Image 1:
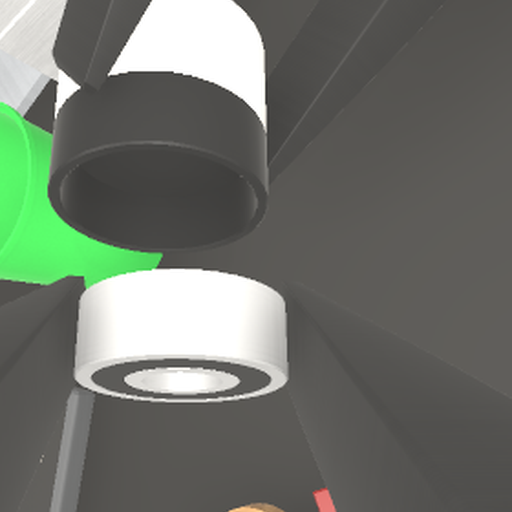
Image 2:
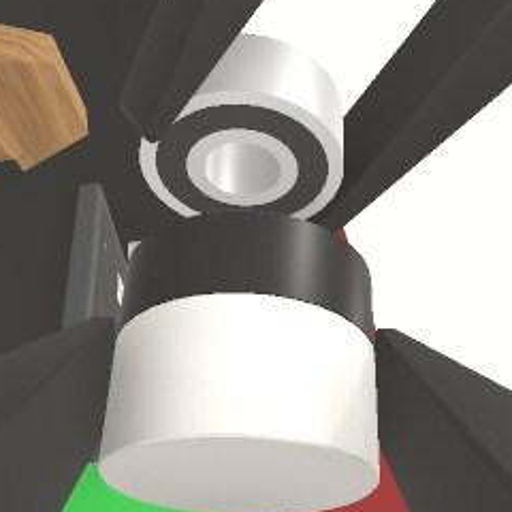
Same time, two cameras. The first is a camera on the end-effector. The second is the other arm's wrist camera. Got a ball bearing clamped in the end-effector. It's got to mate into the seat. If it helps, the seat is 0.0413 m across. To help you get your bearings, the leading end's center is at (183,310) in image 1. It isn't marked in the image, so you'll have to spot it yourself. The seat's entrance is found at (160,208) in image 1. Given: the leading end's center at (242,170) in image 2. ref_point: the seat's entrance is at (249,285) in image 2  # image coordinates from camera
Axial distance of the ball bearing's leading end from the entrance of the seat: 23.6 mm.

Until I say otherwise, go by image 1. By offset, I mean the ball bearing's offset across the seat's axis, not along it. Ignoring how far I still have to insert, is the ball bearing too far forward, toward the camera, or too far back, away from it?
It's too far forward.
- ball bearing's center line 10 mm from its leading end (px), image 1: (182,358)
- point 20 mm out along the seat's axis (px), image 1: (156,295)
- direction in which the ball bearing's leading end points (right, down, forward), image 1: [0.00, -0.95, 0.31]
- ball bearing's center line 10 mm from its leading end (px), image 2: (244,132)
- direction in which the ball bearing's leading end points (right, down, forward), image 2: [-0.02, 0.90, -0.44]
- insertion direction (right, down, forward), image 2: [-0.02, 0.90, -0.44]
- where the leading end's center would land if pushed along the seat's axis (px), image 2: (236,269)
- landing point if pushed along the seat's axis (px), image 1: (185,204)
